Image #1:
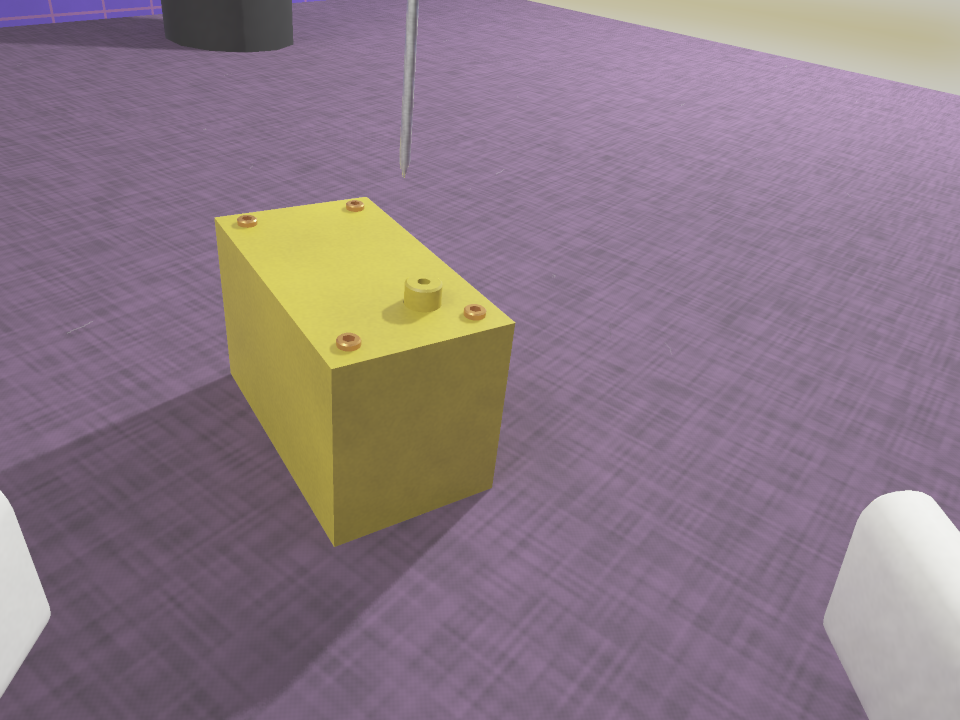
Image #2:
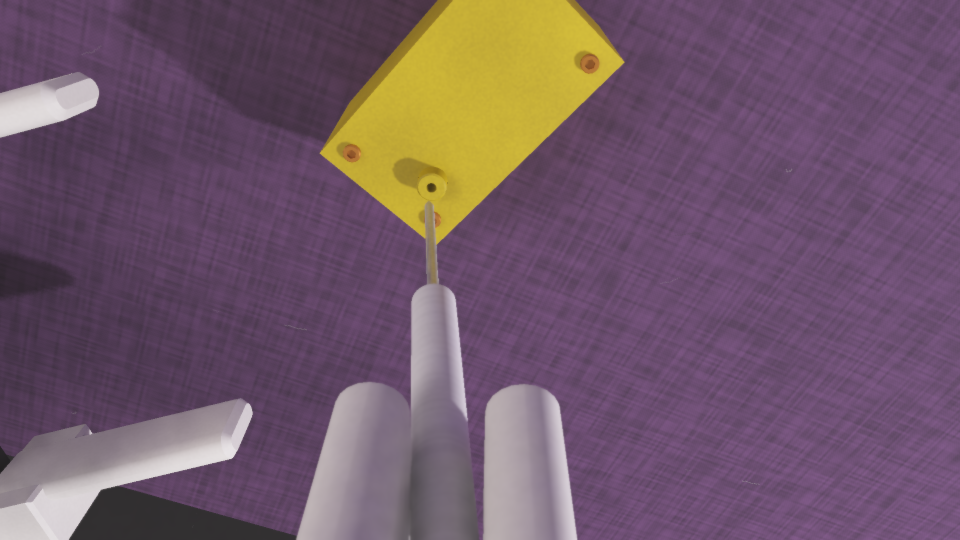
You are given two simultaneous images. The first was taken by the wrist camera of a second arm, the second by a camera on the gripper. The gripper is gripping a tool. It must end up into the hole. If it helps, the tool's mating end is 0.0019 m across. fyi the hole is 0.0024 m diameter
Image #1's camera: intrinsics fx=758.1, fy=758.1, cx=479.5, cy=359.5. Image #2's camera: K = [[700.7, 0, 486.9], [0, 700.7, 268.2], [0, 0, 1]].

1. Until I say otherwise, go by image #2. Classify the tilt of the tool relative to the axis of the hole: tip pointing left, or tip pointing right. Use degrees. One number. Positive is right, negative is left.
-5
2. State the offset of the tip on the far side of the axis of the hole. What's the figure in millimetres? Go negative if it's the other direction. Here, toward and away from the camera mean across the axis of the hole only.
-5
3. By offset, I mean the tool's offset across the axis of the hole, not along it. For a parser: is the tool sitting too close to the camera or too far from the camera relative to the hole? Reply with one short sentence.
It is too close to the camera.
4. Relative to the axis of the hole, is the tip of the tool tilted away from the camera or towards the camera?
Away
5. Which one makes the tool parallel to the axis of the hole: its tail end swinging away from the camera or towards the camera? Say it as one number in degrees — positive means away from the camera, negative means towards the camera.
+2
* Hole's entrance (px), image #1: (423, 281)
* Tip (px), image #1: (403, 178)
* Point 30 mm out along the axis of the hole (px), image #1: (433, 119)
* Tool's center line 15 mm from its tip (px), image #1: (408, 87)
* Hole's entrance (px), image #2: (431, 187)
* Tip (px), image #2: (428, 201)
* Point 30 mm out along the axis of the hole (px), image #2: (420, 247)
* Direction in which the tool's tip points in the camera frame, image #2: [-0.09, -0.48, 0.87]
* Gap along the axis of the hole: 19 mm
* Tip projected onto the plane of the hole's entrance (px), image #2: (434, 167)
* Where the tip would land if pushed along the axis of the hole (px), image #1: (399, 273)
